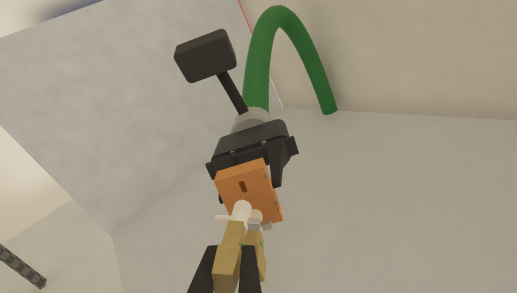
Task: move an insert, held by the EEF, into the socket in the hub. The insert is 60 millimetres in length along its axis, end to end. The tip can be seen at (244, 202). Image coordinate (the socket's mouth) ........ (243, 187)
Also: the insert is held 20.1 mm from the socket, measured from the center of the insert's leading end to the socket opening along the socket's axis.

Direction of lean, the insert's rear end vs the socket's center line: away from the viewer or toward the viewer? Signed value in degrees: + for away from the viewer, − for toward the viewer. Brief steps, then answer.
If it were straight, the insert would be seen about 35° from end-on
It's seen about 38° from end-on
Its rear end leans 38 - 35 = 3° away from the viewer, so its tip points toward the viewer
So: 3
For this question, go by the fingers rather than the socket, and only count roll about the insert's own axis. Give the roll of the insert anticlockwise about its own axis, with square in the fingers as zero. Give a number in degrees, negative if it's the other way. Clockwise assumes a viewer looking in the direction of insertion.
0
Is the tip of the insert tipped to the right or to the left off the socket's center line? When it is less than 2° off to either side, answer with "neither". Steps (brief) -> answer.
Tip at (244, 202)
50 mm back along its center line: (227, 265)
If it were straight, that would be at (238, 263)
The difference has a component of 10.6 px to the left
At about 2.09 px/mm, that's 10.6 / 2.09 = 5.1 mm
Its rear end leans asin(5.1 / 50) = 6° that way, so its tip points to the right
So: Right
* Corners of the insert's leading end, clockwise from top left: (241, 197), (246, 197), (246, 208), (242, 207)
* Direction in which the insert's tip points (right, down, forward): [0.11, -0.41, 0.91]
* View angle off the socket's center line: 31°
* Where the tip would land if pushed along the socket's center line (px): (245, 186)
